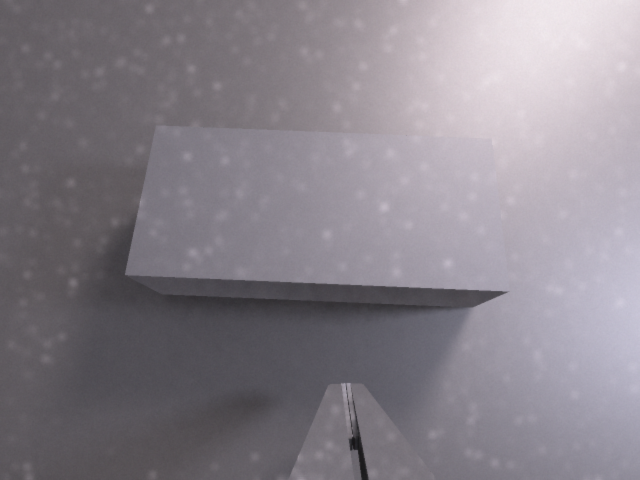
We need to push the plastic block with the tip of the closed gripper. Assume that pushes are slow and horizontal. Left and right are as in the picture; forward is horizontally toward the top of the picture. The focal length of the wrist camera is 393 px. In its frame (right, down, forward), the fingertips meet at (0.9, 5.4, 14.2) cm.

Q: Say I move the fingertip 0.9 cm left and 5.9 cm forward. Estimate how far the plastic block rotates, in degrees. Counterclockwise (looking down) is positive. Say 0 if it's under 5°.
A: 0

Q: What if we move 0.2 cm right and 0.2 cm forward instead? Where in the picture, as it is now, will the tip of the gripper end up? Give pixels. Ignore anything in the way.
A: (351, 384)
